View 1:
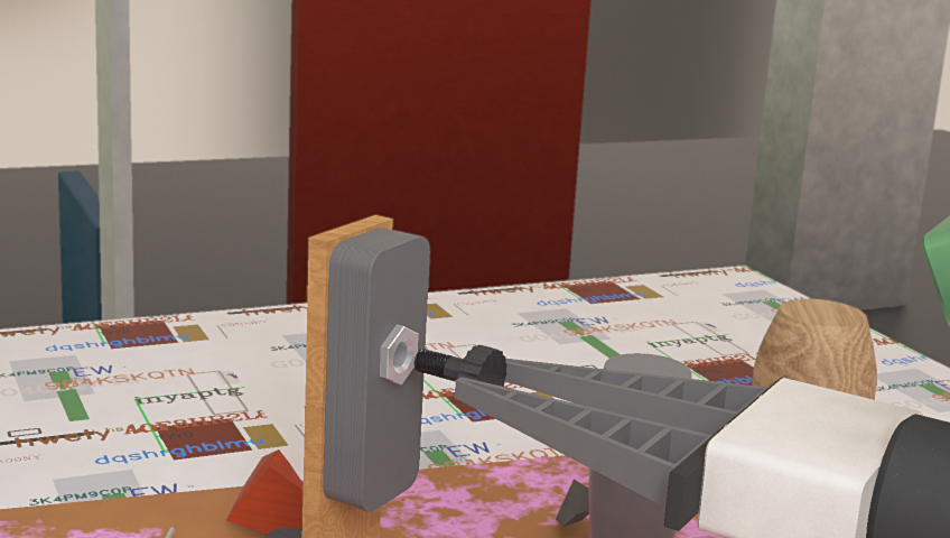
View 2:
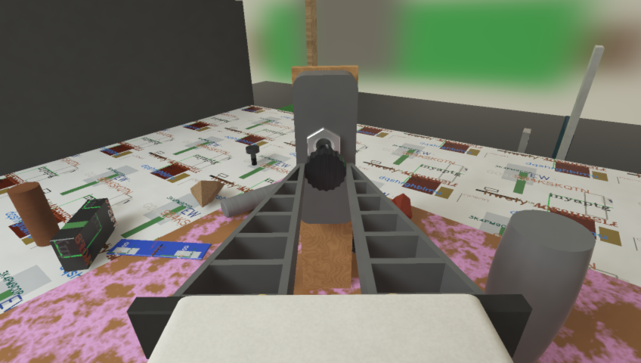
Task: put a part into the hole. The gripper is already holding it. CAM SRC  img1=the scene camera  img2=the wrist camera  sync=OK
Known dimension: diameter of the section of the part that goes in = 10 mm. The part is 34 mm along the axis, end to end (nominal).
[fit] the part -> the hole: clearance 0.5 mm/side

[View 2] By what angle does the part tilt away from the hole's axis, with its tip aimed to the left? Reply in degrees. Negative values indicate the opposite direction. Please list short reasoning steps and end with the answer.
Tip at [325, 150]
30 mm back along its center line: [325, 170]
If it were straight, that would be at [325, 170]
The difference has a component of 0.1 px to the left
At about 1.73 px/mm, that's 0.1 / 1.73 = 0.1 mm
Its tail end leans asin(0.1 / 30) = 0° that way
Answer: 0
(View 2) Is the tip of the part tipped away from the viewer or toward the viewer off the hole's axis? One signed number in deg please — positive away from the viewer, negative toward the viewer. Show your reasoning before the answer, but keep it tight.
If it were straight, the part would be seen about 22° from end-on
It's seen about 22° from end-on
Its tail end leans 22 - 22 = 0°
Answer: 0
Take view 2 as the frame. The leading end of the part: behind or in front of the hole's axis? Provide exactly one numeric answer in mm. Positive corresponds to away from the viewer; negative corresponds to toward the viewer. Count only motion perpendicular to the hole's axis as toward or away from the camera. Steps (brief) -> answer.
View 2: tip at [325, 150], hole at [323, 146]
View 1: tip at [420, 359], hole at [403, 356]
Let g be the gap along the axis, d the offset away from view 2's camera, and s the offset to the right in view 2
s ≈ 1.0 mm
In view 2 it looks 2.7 mm out along the axis: 0.36 g + 0.93 d - 0.01 s = 2.7
In view 1 it looks 6.9 mm out along the axis: 0.86 g + 0.21 d + 0.46 s = 6.9
Solving: g = 7.5 mm, d = 0.0 mm
Answer: 0.0
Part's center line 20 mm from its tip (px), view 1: [462, 371]
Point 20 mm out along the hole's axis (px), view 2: [323, 158]
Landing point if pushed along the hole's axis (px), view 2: [325, 146]
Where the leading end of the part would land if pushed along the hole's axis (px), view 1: [404, 355]
